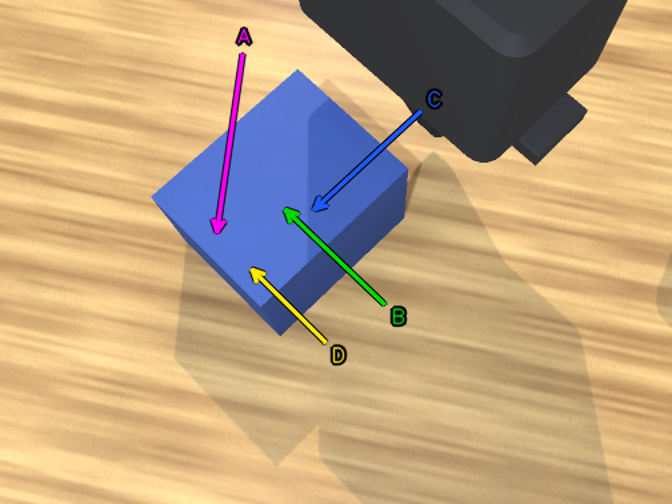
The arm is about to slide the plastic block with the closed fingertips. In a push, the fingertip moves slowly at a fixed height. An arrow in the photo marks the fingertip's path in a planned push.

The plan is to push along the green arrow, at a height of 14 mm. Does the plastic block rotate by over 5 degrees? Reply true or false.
false
